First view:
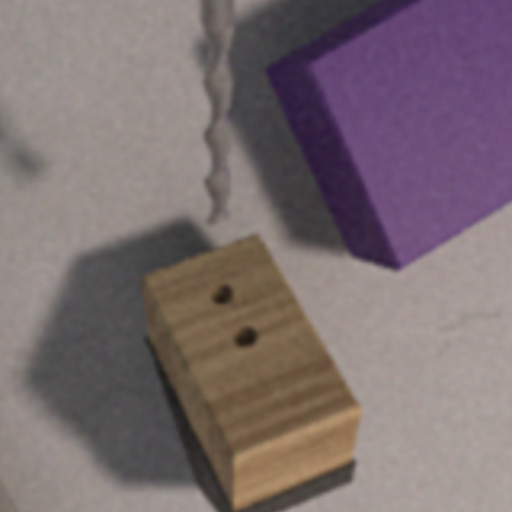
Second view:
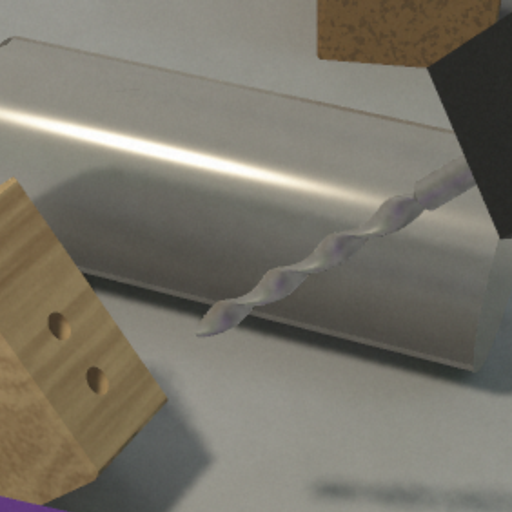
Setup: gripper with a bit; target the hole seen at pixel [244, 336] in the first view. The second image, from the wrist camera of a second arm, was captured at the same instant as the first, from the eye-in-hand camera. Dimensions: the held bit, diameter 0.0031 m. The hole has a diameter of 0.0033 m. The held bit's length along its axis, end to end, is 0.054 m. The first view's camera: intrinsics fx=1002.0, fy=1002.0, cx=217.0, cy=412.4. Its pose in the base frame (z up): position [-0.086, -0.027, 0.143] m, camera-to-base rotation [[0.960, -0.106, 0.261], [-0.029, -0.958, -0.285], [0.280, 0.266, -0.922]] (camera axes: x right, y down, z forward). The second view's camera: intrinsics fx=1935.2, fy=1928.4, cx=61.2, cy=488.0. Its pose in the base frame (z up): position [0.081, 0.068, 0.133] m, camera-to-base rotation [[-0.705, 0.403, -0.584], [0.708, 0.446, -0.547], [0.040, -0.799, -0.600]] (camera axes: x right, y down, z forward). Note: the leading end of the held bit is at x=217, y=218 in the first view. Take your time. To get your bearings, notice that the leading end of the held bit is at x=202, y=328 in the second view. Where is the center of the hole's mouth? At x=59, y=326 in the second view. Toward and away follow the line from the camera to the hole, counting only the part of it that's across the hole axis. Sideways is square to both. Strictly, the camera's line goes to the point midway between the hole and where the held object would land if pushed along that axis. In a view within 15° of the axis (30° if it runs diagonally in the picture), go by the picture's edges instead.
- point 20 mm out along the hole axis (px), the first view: x=244, y=240
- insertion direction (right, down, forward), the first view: [0.03, 0.47, 0.88]
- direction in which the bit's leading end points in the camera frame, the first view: [0.00, 0.43, 0.90]
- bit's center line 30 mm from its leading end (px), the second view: x=424, y=196
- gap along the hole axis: 16 mm
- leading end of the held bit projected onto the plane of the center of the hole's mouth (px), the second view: x=98, y=381
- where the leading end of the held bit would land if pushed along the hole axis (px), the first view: x=220, y=294
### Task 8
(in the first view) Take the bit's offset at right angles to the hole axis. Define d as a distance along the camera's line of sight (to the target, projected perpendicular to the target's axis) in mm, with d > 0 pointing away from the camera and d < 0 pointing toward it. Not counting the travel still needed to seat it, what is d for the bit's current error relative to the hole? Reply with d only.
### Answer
7
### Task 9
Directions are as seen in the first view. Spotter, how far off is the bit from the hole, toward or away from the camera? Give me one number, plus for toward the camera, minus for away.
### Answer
-7 mm
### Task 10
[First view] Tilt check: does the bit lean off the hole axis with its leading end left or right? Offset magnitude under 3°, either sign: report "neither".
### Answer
neither
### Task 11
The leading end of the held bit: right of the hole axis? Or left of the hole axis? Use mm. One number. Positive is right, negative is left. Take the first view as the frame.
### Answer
-3
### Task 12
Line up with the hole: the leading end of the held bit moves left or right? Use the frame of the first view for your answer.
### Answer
right
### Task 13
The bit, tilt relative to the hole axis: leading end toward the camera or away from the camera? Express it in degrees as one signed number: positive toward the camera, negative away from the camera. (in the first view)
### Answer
-3
